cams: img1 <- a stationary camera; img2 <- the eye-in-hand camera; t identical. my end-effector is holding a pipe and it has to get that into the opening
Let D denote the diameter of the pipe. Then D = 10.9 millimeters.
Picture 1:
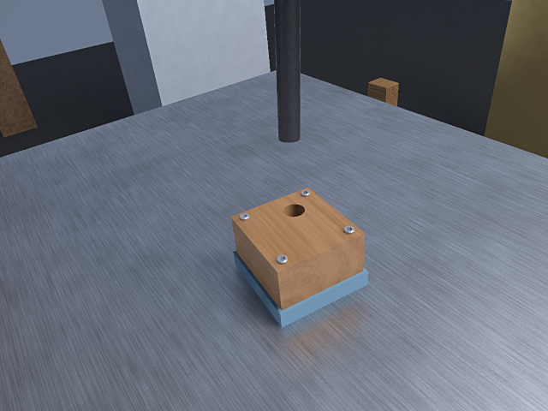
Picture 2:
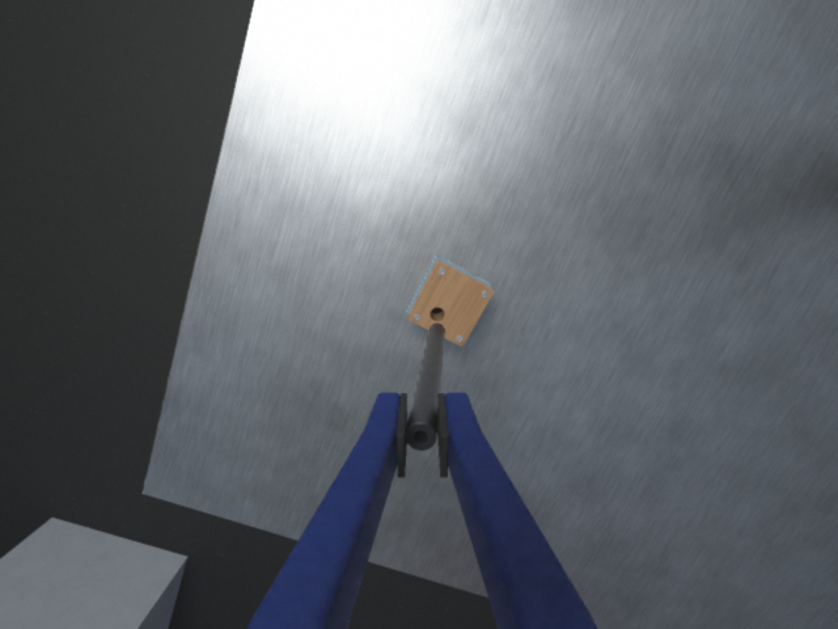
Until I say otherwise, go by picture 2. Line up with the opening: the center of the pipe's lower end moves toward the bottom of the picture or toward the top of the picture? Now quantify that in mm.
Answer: Up, 0.9 mm
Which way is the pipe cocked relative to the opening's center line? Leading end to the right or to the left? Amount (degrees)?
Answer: Right, 5 deg
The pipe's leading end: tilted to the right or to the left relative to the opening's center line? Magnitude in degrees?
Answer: Right, 5 deg
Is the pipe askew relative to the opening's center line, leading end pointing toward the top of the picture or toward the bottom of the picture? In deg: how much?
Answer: 0 deg
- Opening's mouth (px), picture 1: (294, 210)
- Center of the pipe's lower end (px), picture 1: (289, 138)
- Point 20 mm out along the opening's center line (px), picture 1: (291, 178)
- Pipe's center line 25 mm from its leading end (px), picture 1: (288, 86)
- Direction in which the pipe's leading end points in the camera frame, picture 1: [0.03, 0.85, 0.52]
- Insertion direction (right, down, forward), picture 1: [0.08, 0.82, 0.57]
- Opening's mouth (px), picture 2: (437, 314)
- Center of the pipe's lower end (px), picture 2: (437, 330)
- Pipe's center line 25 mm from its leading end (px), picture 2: (435, 342)
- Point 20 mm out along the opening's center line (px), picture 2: (438, 320)
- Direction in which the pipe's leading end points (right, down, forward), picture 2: [0.08, -0.24, 0.97]
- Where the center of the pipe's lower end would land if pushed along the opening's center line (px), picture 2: (435, 315)
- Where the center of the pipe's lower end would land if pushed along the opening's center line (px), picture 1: (294, 208)
